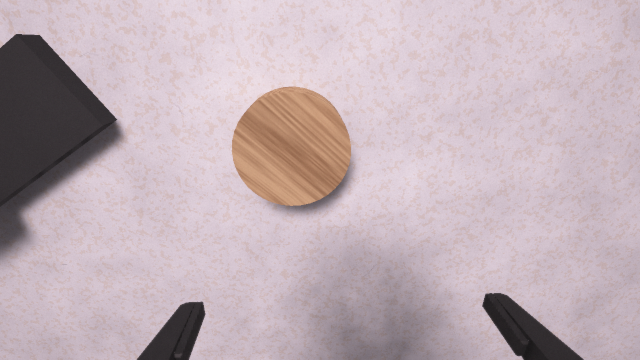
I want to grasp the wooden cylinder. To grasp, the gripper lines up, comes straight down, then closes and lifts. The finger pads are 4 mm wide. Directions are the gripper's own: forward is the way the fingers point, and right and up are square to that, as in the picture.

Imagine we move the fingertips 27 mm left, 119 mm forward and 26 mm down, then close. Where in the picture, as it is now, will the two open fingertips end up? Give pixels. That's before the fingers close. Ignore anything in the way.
(222, 194) and (333, 192)

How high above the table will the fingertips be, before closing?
17 mm

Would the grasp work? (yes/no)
no

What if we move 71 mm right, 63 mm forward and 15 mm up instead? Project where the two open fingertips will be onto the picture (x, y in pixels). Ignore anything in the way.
(413, 159) and (573, 158)

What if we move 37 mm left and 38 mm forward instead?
(129, 227) and (328, 224)

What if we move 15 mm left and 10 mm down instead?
(150, 339) and (421, 329)

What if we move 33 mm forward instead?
(232, 234) and (434, 230)

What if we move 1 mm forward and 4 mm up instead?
(203, 292) and (483, 284)

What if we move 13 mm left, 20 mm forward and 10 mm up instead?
(176, 228) and (413, 224)

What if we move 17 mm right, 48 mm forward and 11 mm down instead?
(286, 234) and (456, 231)

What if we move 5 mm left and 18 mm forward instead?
(206, 261) and (436, 255)
